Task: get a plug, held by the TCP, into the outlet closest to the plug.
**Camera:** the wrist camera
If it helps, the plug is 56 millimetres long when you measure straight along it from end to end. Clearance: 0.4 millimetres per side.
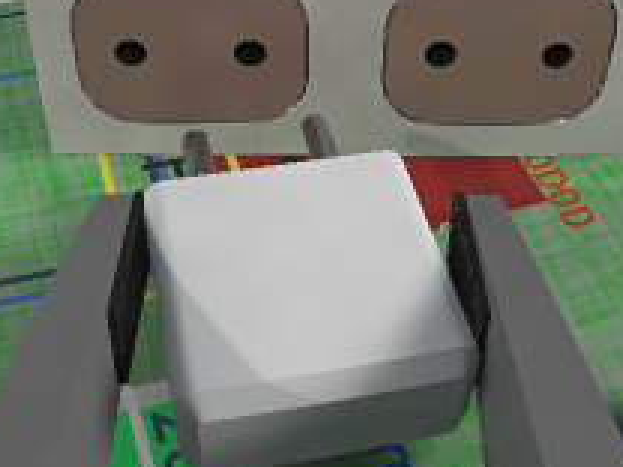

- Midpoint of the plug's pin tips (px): [254, 130]
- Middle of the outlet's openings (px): [189, 53]
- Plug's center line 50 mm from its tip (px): [323, 390]
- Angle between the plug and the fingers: 16°
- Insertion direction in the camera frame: [0.02, -0.63, 0.78]
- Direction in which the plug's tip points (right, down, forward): [-0.19, -0.62, 0.76]
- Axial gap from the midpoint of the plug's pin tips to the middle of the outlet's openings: 7.7 mm
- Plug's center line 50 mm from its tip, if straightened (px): [239, 395]
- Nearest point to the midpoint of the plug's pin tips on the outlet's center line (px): [185, 83]
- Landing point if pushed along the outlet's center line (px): [255, 99]
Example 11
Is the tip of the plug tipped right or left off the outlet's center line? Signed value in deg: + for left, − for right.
+12
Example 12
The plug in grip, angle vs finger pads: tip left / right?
Left
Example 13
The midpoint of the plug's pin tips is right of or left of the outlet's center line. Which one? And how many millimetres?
Right, 11.3 mm
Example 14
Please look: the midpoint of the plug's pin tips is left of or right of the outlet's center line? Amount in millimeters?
Right, 11.3 mm
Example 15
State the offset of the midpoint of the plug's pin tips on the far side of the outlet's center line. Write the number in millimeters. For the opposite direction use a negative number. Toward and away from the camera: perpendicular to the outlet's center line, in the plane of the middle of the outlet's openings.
+8.1
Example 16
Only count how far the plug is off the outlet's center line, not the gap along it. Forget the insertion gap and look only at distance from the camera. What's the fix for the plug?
Move it toward the camera.
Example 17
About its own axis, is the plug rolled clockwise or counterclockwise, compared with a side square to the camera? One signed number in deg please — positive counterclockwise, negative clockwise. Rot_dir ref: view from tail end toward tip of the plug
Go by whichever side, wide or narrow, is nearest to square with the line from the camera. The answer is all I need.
-10
